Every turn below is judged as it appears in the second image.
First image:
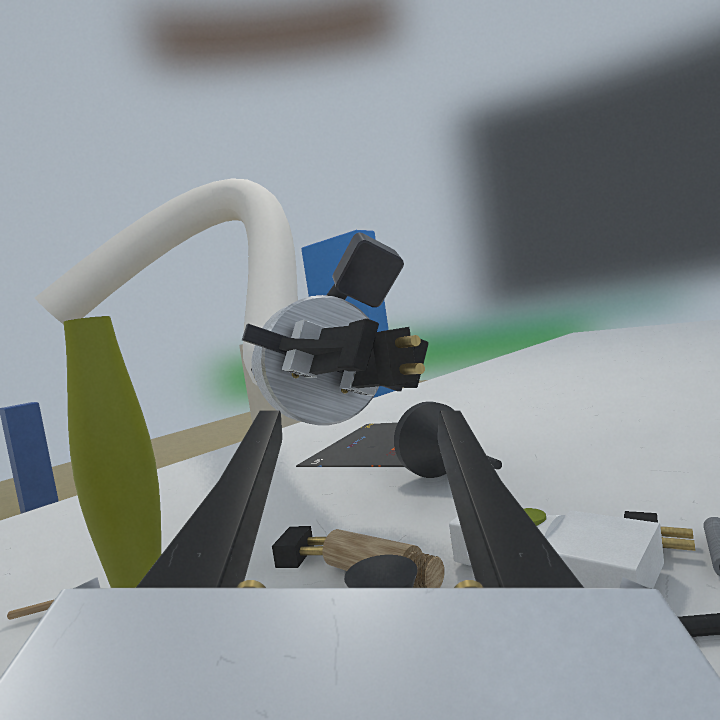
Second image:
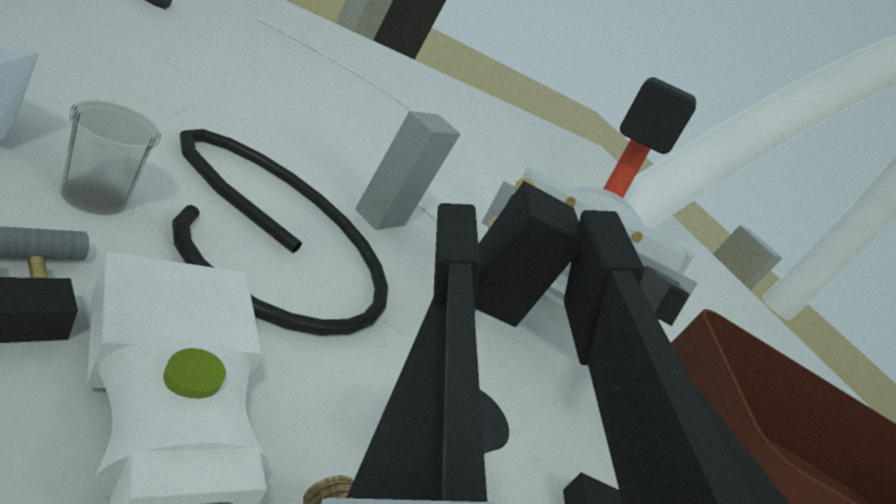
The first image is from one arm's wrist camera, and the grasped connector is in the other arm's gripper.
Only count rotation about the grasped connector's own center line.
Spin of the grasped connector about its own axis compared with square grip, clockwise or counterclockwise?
Clockwise

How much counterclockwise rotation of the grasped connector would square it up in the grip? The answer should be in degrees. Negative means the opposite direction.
27

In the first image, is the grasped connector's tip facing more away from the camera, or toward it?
Toward
